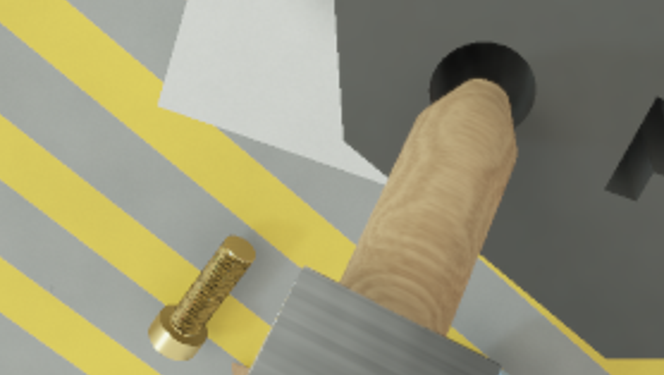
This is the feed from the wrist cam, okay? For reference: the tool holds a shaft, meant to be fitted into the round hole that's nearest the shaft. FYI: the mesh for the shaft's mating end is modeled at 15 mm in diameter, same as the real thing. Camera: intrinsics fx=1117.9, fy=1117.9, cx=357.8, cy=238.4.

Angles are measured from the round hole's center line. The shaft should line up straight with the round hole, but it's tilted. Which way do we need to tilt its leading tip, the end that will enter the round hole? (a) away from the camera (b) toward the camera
a
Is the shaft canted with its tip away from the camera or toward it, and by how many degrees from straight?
Tip toward the camera, 19°
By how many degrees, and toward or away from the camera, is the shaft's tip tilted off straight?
19 degrees, toward the camera.
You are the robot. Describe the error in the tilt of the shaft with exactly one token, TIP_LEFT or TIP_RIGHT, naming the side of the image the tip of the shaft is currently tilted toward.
TIP_RIGHT
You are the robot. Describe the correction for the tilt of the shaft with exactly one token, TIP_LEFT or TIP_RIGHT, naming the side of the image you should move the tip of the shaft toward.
TIP_LEFT
